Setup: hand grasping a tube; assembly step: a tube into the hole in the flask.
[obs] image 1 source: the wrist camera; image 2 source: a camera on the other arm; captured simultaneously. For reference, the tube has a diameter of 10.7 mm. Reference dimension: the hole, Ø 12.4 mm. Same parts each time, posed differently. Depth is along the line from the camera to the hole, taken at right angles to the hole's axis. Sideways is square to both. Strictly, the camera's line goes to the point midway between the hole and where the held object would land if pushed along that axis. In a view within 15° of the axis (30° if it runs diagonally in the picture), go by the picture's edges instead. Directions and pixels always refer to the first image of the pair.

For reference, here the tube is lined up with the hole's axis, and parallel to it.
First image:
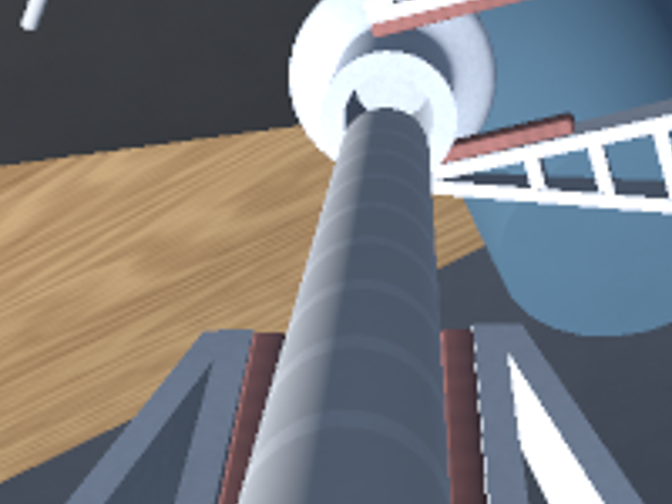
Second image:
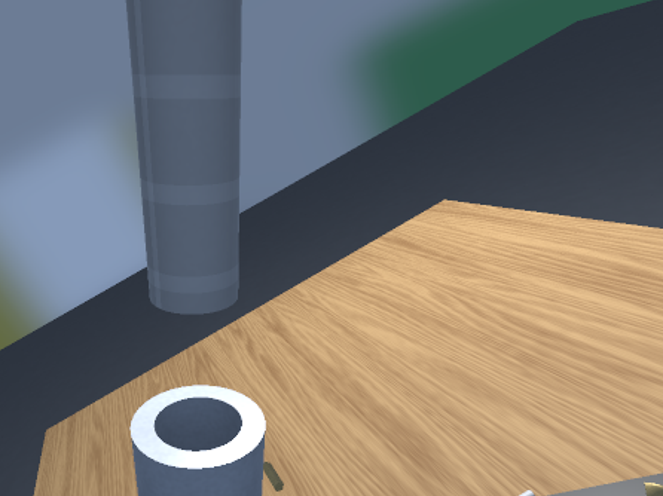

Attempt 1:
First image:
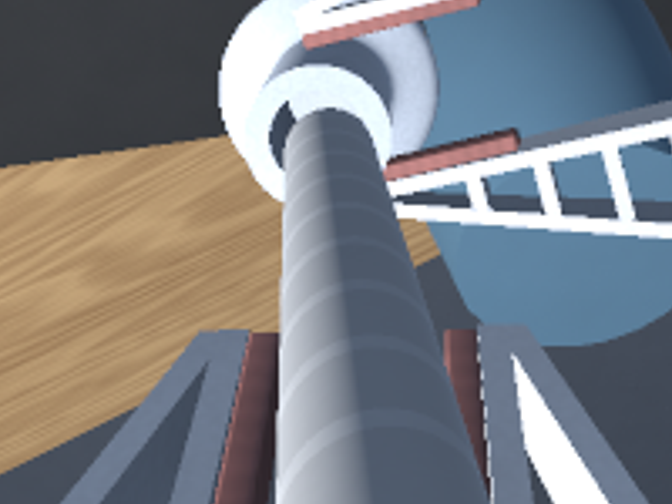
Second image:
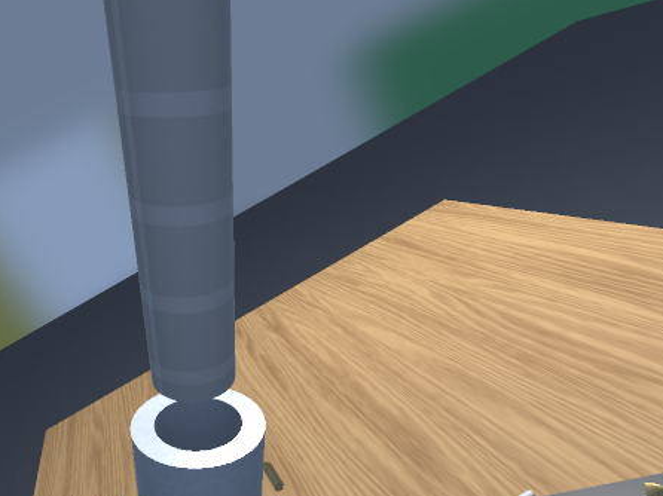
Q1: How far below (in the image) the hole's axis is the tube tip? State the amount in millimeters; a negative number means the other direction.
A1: 0

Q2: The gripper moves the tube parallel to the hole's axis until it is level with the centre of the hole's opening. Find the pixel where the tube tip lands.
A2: (332, 135)

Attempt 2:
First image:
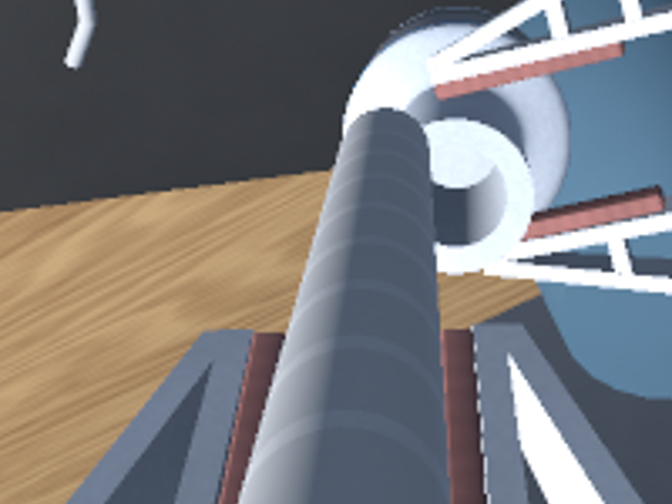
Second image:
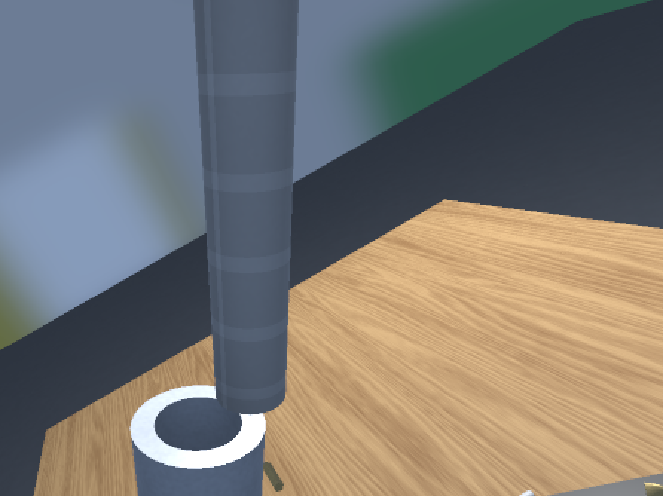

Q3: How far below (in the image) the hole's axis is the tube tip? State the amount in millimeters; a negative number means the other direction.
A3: -6

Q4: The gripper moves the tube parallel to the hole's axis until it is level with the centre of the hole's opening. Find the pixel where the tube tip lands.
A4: (385, 150)

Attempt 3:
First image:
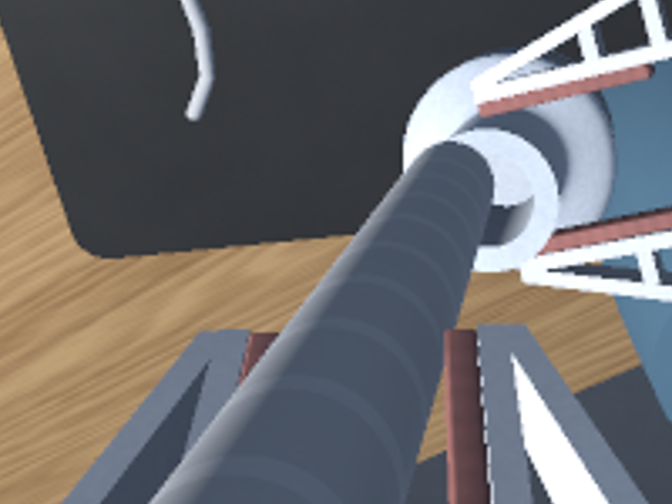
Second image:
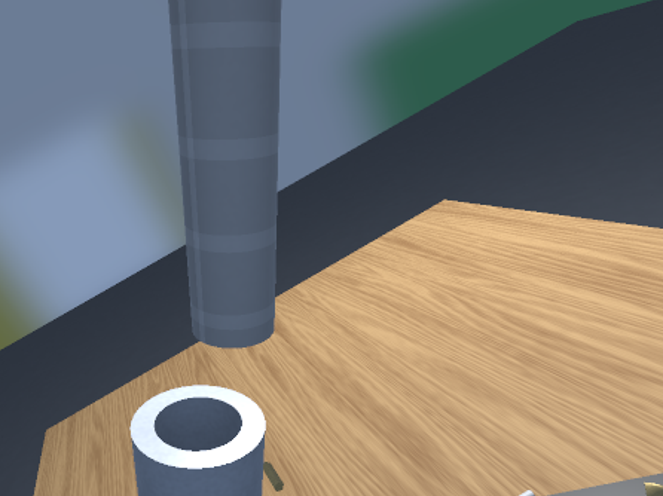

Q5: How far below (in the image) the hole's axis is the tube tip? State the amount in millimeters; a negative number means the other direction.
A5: -4

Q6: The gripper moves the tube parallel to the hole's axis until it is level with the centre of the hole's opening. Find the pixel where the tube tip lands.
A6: (463, 168)

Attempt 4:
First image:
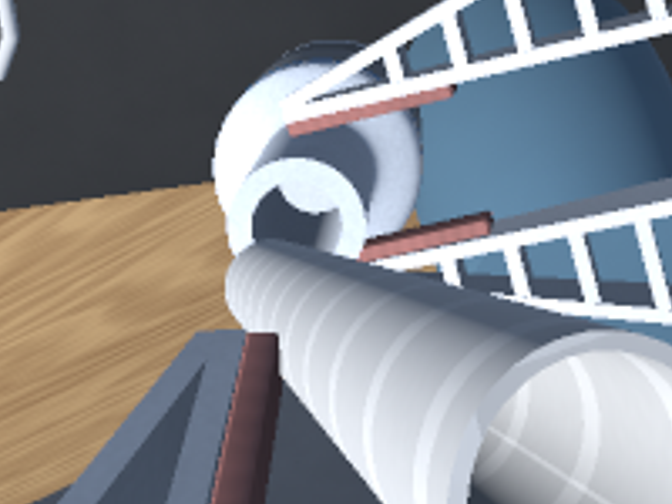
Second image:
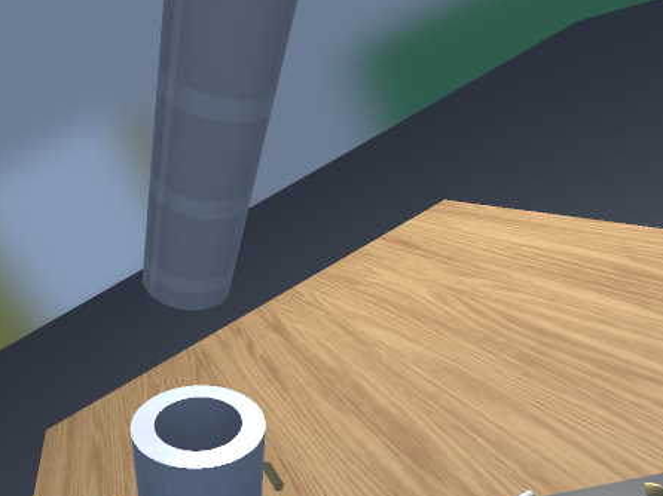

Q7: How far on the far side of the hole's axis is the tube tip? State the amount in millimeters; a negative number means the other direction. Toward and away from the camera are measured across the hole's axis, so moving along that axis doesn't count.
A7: 2

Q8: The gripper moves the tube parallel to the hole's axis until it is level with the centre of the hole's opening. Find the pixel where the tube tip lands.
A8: (289, 235)

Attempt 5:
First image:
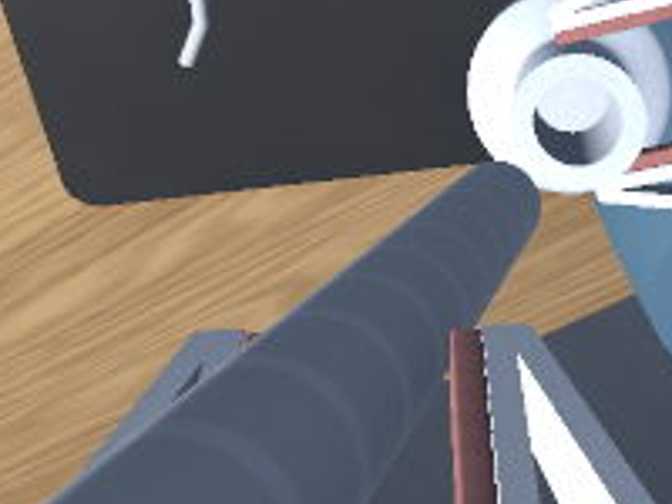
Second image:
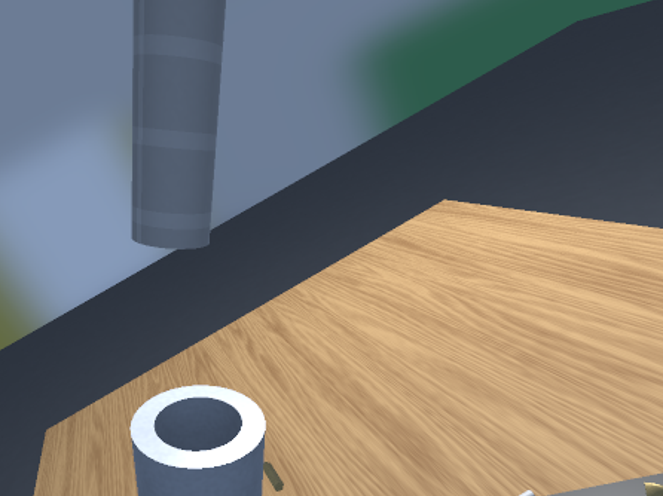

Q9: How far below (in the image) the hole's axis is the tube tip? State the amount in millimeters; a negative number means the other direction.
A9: 7

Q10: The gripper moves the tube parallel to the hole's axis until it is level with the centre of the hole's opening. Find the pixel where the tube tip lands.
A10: (502, 169)
